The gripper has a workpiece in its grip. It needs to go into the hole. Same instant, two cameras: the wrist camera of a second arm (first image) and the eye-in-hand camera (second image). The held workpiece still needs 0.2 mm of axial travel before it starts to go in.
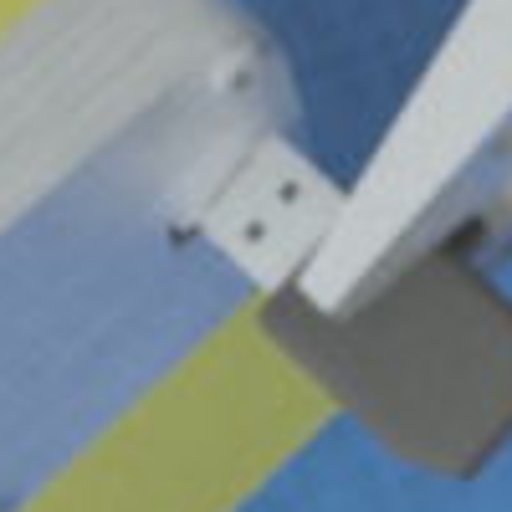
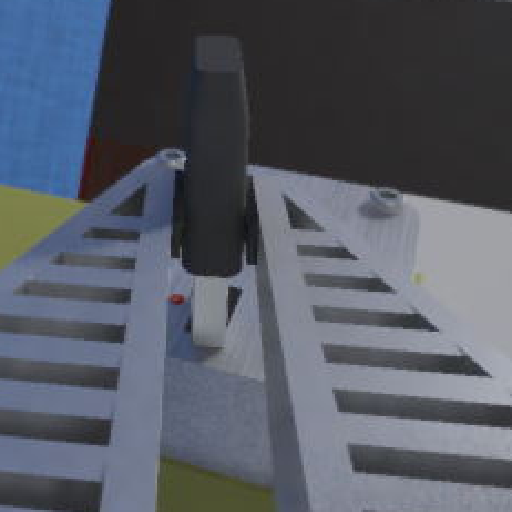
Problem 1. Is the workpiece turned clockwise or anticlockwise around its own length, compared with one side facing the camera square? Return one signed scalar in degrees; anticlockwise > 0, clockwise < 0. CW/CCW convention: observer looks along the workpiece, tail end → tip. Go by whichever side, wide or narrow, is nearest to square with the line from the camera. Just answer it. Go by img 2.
2
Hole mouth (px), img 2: x=214, y=309
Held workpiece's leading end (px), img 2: x=207, y=320
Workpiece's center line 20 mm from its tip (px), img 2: x=213, y=184
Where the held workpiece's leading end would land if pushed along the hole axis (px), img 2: x=207, y=321
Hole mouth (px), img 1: x=218, y=199
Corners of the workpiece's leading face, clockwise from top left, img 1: x=273, y=131, x=288, y=142, x=210, y=230, x=193, y=221
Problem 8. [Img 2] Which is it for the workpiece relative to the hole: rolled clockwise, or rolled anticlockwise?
Anticlockwise
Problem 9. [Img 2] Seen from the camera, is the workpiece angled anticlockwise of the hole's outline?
Yes
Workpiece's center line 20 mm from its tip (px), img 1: x=378, y=308
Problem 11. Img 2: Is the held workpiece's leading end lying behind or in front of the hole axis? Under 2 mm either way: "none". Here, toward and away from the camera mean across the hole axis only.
In front
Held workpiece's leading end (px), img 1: x=241, y=181
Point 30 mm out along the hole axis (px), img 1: x=426, y=392
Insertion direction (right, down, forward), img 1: [-0.71, -0.64, 0.28]
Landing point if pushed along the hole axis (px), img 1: x=240, y=180
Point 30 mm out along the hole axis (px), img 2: x=223, y=106
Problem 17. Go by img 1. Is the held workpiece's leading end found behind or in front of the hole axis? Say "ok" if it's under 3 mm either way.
ok
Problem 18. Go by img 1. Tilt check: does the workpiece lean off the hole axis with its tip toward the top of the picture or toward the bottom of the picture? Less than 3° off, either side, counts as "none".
none
